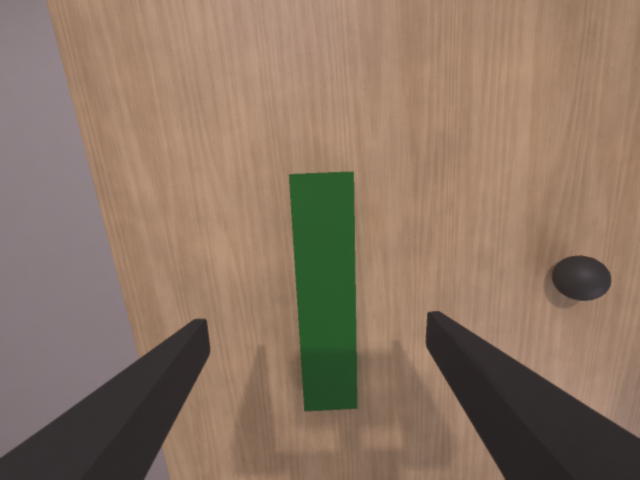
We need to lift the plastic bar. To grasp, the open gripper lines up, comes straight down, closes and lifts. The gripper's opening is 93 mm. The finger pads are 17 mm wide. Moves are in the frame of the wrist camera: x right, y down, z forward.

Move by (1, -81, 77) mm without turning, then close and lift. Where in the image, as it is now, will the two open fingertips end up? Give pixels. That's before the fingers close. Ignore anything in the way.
(251, 180) and (387, 176)

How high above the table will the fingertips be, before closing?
9 mm

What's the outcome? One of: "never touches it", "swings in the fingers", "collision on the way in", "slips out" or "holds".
holds

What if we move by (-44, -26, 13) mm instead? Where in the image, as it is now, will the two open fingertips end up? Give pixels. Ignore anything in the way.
(125, 271) and (324, 265)
